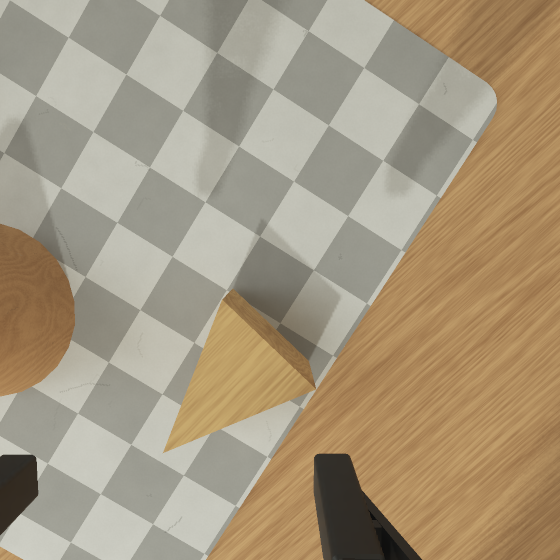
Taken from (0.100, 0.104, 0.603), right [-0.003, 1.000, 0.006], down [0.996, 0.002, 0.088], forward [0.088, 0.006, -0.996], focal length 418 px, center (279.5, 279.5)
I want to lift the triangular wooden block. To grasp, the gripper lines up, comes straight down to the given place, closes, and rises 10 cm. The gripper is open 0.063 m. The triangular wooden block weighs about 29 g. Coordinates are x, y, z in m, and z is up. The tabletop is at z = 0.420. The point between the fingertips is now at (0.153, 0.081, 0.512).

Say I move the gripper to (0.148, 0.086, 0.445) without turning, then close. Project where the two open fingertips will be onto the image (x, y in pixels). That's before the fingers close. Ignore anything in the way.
(149, 367) and (312, 367)

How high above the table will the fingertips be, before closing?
0.025 m

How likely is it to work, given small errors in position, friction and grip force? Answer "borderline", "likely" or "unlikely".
borderline

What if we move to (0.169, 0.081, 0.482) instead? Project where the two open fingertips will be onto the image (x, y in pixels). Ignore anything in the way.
(97, 472) and (304, 471)
